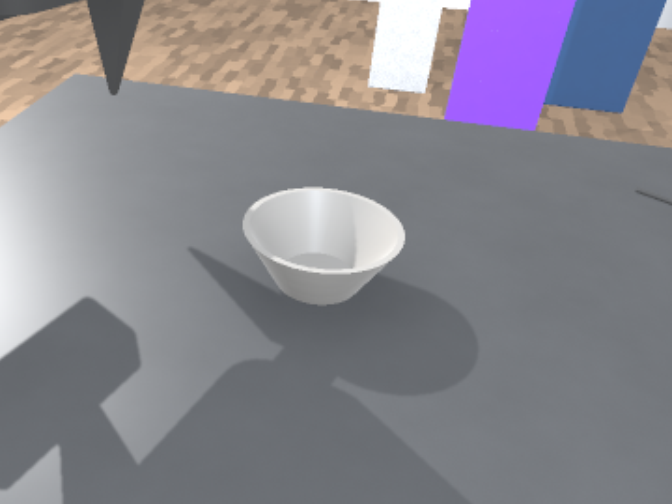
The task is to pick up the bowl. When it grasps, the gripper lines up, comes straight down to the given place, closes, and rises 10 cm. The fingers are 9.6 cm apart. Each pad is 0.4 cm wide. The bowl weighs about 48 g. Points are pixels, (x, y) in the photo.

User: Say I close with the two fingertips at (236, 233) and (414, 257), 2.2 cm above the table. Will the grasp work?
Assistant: Yes
